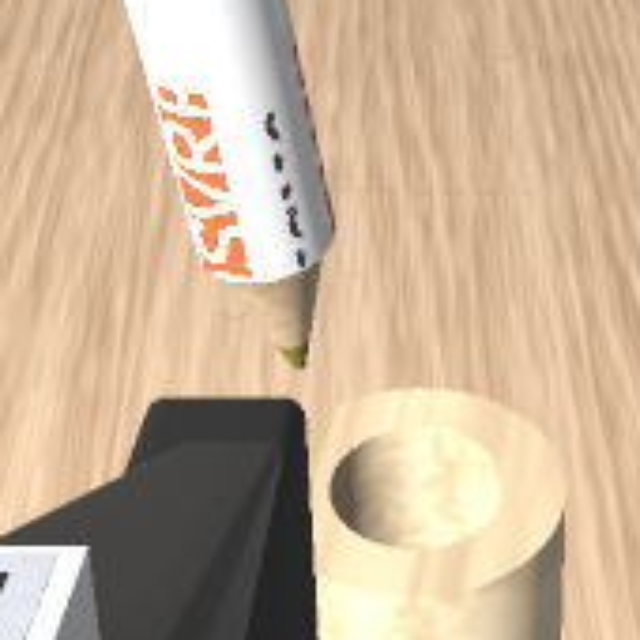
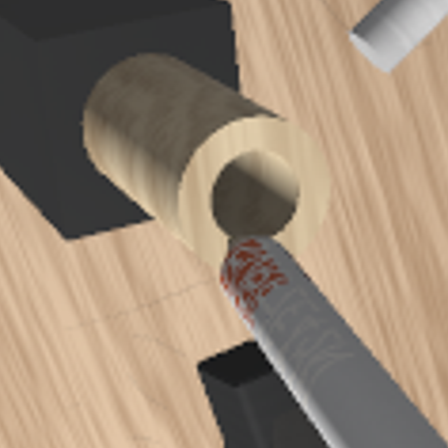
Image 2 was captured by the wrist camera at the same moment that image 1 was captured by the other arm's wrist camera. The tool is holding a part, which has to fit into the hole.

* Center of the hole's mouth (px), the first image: (416, 486)
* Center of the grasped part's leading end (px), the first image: (299, 365)
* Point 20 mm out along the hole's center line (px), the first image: (406, 263)
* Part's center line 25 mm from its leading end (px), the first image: (220, 54)
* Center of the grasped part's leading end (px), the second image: (232, 239)
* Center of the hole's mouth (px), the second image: (255, 196)
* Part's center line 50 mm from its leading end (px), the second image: (366, 418)
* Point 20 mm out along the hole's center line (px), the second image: (314, 238)
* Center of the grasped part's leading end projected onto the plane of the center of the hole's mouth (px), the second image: (202, 215)
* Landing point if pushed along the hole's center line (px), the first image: (310, 484)
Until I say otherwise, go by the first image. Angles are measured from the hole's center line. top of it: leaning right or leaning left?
left
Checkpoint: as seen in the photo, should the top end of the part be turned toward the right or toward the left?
right
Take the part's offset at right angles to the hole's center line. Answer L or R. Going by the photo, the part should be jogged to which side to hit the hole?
R
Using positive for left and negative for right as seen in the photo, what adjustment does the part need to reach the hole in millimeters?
-8 mm
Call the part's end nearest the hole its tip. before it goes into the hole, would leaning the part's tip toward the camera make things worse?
no
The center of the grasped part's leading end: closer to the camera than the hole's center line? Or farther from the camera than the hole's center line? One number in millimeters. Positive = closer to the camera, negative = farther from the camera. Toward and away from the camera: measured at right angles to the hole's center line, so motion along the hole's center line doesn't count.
-1
